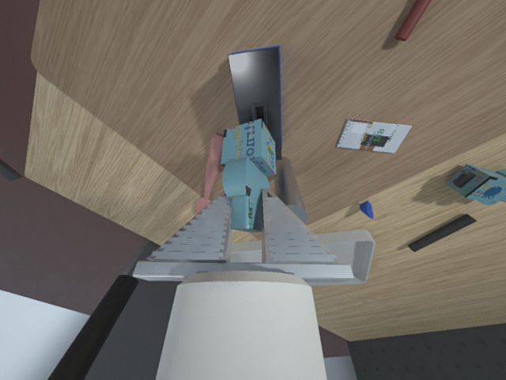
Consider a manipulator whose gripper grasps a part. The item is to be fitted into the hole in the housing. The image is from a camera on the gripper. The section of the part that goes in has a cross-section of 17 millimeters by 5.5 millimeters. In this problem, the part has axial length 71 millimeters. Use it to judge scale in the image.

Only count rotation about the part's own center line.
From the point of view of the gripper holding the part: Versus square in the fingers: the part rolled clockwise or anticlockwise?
Anticlockwise
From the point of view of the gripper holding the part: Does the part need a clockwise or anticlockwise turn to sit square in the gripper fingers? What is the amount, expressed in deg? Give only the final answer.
Clockwise, 27°
